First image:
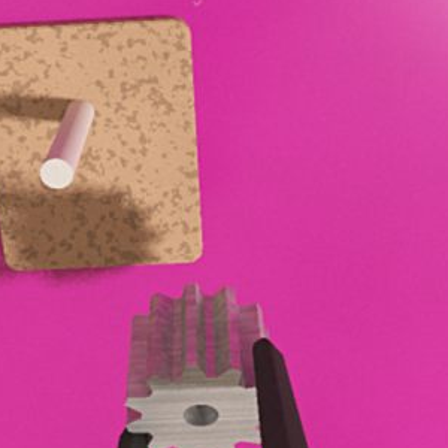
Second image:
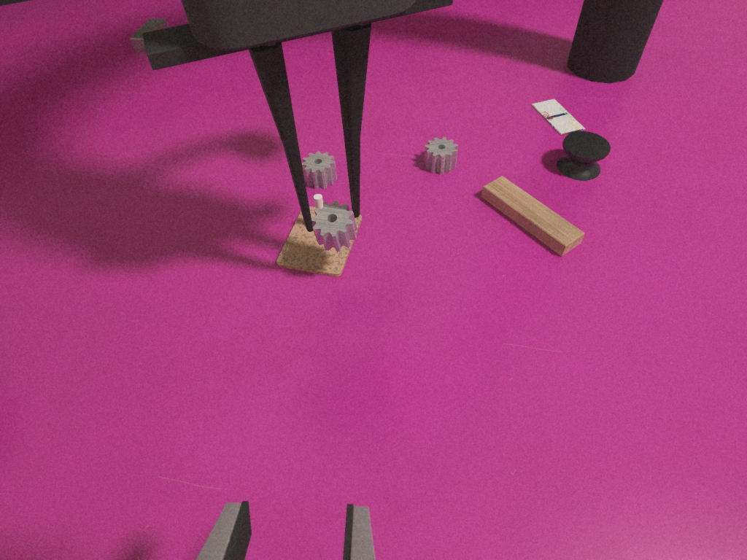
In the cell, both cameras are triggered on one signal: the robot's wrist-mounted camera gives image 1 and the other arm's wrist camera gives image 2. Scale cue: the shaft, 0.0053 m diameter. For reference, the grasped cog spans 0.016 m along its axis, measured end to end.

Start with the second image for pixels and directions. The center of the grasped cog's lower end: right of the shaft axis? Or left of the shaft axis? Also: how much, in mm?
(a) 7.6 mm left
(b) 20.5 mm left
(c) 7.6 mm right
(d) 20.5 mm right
c
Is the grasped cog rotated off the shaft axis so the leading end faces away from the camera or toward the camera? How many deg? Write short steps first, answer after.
If it were straight, the grasped cog would be seen about 44° from end-on
It's seen about 34° from end-on
Its tail end leans 44 - 34 = 10° toward the camera, so its leading end points away from the camera
Answer: 10 degrees away
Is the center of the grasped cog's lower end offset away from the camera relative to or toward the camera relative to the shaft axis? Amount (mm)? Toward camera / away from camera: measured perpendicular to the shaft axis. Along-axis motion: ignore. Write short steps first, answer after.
The second image: leading end at [336, 234], shaft at [317, 196]
The first image: leading end at [199, 331], shaft at [56, 173]
Let g be the gap along the axis, d the offset away from the second image's camera, and s the offset to the right in the second image
s ≈ 7.6 mm
In the second image it looks -22.1 mm out along the axis: 0.75 g + 0.66 d - 0.01 s = -22.1
In the first image it looks 17.0 mm out along the axis: 0.48 g - 0.57 d - 0.66 s = 17.0
Solving: g = 2.7 mm, d = -36.4 mm
Answer: 36.4 mm toward
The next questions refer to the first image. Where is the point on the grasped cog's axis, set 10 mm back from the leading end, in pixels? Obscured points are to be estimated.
[200, 382]
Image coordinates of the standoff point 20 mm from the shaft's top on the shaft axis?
[30, 241]
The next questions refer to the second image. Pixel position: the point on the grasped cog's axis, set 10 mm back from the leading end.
[333, 224]
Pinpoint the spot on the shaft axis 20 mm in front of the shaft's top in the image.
[313, 170]
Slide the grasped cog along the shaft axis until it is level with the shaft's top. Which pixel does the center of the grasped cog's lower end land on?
[337, 237]
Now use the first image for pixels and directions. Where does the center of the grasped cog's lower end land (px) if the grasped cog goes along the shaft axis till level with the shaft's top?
[199, 322]
